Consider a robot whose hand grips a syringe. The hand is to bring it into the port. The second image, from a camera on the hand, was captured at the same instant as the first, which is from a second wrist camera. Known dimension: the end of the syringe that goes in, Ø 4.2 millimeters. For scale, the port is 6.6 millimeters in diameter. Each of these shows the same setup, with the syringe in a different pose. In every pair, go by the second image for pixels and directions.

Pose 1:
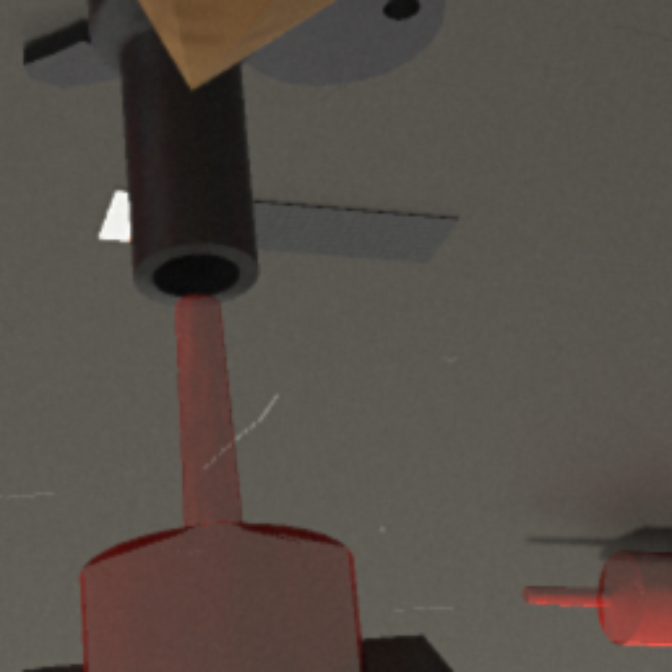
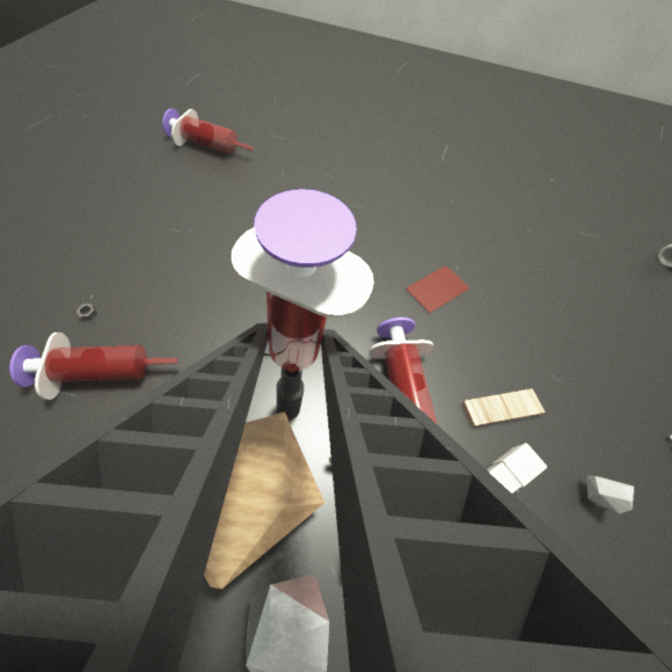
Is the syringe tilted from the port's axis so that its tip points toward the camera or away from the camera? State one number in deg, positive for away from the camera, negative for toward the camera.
0.0

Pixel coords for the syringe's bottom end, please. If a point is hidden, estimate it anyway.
(291, 368)

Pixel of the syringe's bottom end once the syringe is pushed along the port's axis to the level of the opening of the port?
(291, 371)

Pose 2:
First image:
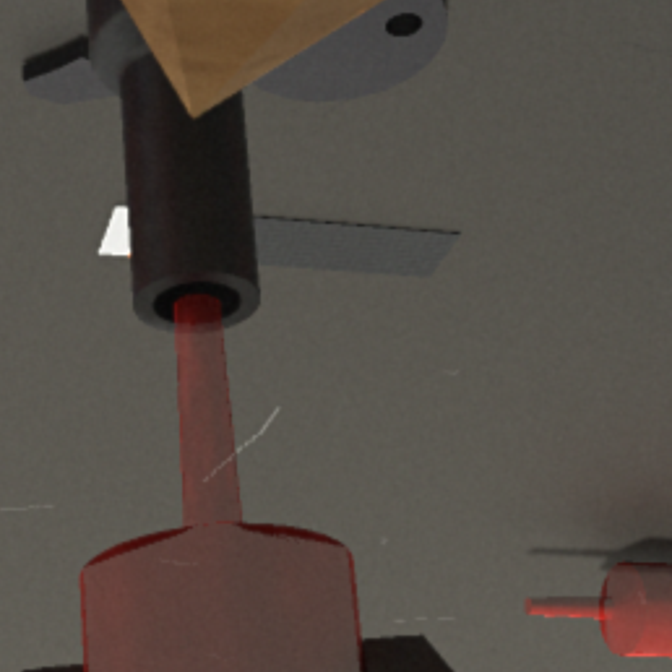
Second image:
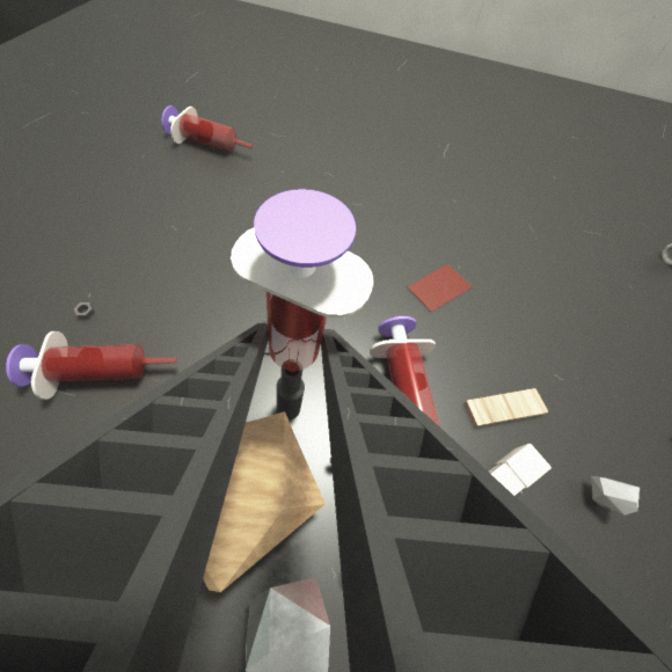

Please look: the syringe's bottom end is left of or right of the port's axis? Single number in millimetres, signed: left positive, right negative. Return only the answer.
0.0

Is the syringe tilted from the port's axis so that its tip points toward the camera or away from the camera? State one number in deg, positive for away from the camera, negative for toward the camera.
0.0

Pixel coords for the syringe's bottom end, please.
(292, 368)

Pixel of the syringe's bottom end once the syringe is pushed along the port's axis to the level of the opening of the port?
(292, 369)
